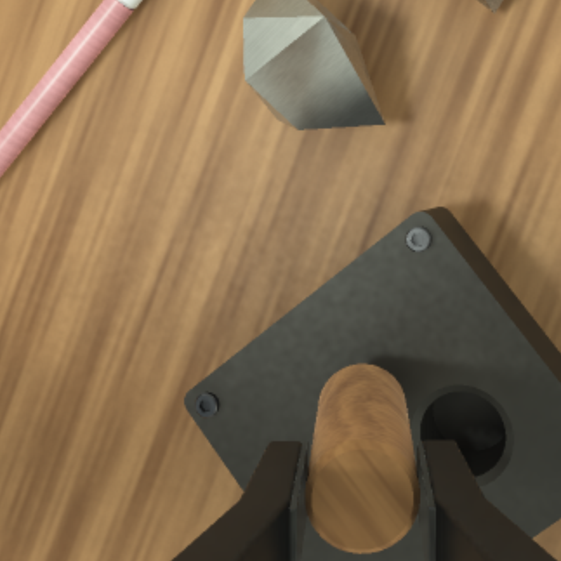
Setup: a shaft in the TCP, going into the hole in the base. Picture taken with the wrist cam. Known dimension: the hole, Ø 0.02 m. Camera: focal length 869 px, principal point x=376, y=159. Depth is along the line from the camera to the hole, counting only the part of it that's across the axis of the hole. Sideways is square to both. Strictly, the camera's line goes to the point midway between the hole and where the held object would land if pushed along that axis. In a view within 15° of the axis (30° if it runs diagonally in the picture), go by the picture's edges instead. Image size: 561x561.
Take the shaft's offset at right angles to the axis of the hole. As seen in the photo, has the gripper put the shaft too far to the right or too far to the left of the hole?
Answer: It has put it too far to the left.

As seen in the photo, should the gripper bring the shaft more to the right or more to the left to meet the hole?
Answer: It should bring it more to the right.

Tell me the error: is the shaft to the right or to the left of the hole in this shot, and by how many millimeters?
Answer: To the left, 22.4 millimeters

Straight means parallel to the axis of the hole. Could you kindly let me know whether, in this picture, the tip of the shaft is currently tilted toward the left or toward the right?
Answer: The tip is tilted toward the left.
